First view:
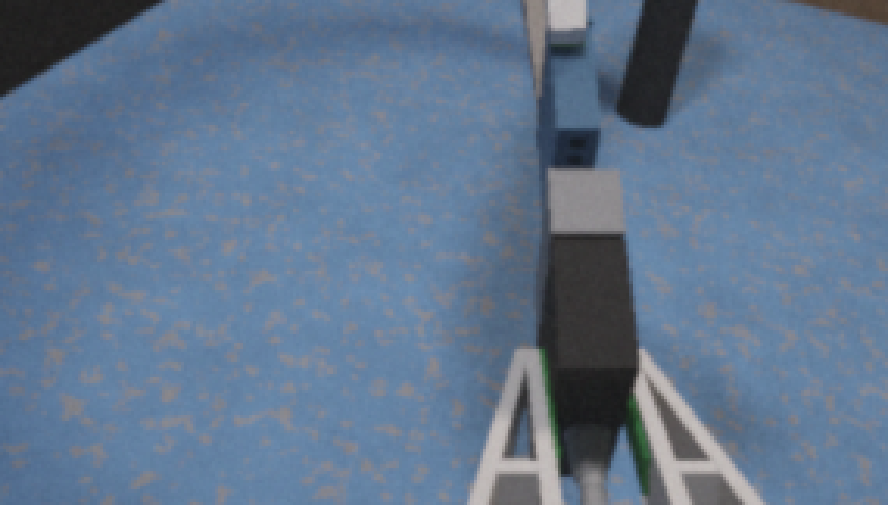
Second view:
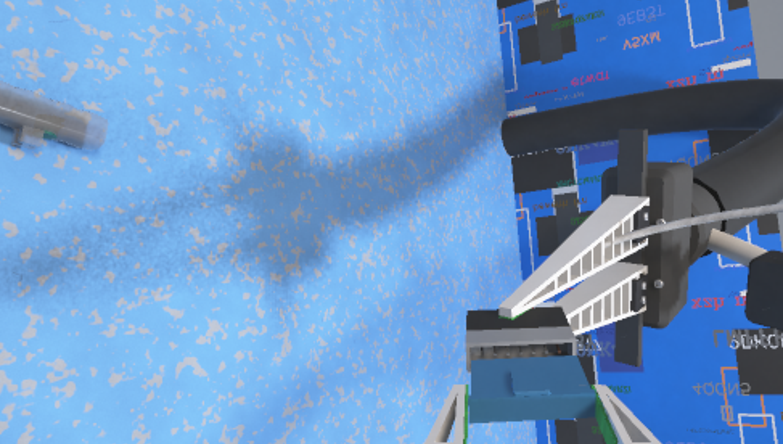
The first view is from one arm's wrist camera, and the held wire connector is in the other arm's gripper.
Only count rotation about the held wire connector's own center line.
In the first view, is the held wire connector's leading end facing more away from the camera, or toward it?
toward

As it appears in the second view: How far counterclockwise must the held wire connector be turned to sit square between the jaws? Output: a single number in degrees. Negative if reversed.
-3

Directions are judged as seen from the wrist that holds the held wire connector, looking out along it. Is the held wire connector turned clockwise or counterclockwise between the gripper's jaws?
counterclockwise
